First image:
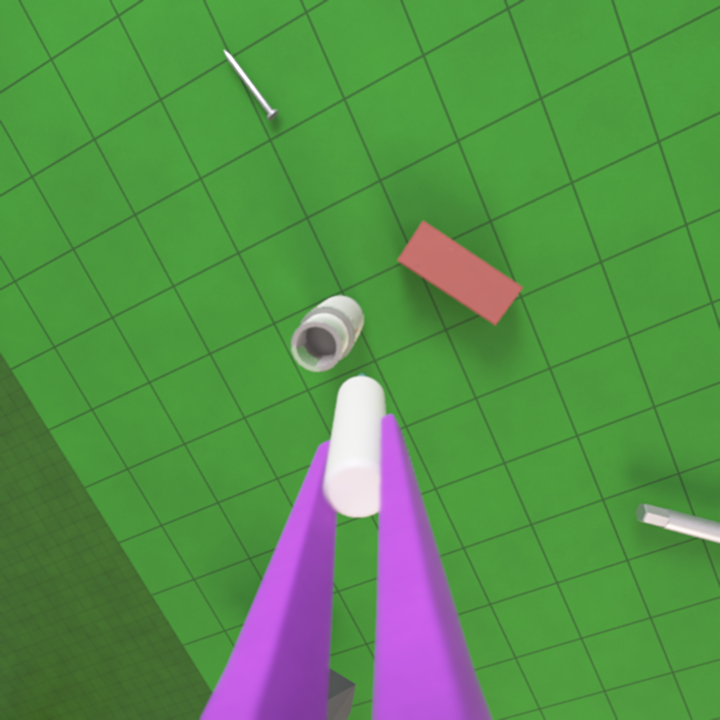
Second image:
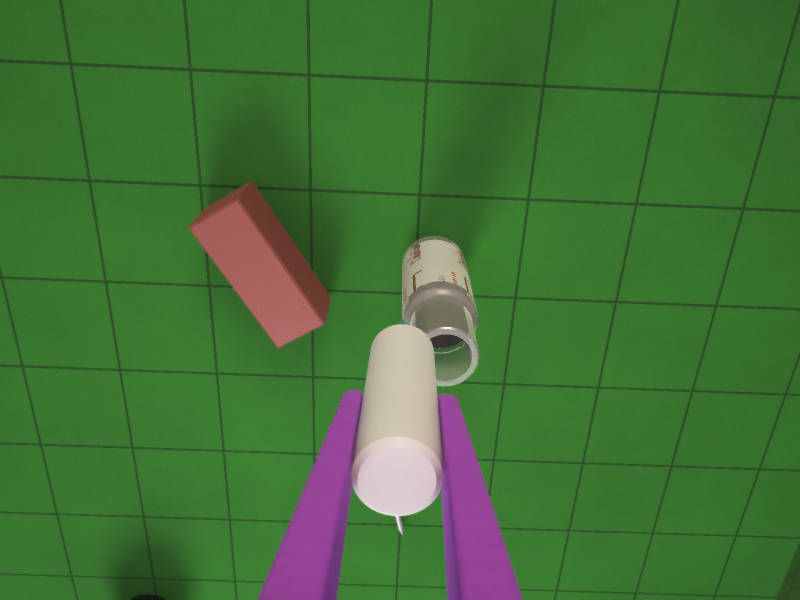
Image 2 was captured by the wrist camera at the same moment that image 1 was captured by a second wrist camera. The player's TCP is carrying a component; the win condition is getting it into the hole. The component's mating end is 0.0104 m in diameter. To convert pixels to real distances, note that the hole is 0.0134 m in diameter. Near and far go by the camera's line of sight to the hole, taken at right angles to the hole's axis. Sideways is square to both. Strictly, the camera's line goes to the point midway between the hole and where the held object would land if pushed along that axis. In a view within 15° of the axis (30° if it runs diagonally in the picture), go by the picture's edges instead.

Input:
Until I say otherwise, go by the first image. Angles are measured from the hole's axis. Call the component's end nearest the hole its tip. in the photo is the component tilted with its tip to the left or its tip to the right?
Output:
left
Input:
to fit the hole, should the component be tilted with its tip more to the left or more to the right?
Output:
right
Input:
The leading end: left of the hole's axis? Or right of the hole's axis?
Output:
Right
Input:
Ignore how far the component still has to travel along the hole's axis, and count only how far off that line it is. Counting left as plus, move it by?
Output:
17.3 mm
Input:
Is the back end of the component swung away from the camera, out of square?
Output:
Yes
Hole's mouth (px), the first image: (316, 346)
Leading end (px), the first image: (362, 376)
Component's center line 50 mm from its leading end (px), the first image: (358, 459)
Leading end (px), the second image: (403, 323)
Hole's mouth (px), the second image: (445, 358)
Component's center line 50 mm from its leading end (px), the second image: (398, 437)
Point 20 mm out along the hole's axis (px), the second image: (451, 403)
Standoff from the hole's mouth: 8.1 mm
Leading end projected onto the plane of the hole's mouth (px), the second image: (403, 308)
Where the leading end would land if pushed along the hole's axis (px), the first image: (364, 369)
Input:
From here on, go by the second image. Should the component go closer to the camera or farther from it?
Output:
Farther
